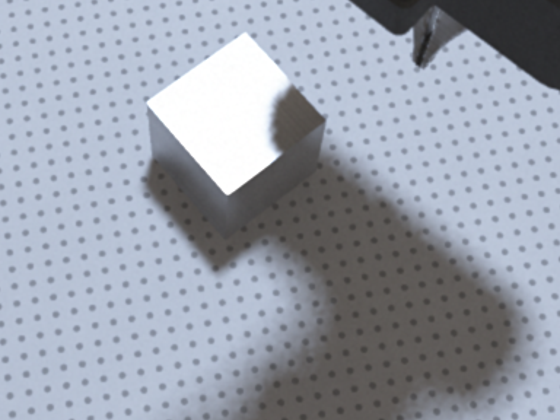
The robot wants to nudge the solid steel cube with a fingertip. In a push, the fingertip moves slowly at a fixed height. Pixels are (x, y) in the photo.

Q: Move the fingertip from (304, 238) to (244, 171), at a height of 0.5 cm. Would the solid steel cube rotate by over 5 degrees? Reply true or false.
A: false
